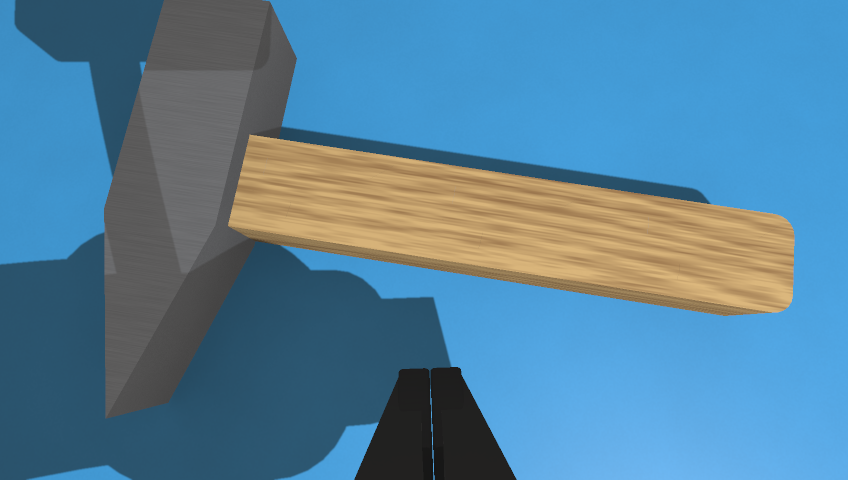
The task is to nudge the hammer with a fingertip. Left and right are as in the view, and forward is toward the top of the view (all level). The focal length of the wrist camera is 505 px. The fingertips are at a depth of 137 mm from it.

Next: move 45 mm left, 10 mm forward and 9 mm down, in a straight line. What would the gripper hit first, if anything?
Nothing

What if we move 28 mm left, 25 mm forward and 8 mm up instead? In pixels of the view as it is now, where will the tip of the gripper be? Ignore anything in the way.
[323, 295]
